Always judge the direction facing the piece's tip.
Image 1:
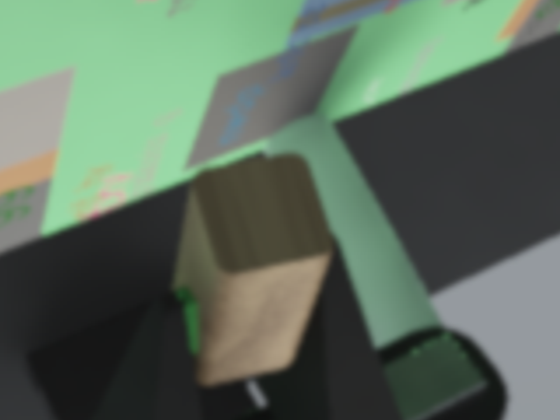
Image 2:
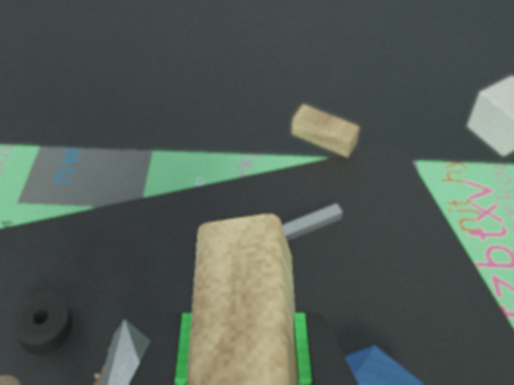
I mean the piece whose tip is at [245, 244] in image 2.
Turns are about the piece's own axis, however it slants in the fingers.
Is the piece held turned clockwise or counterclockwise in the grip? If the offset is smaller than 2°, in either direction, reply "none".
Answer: Clockwise
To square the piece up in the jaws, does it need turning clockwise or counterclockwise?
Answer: Counterclockwise
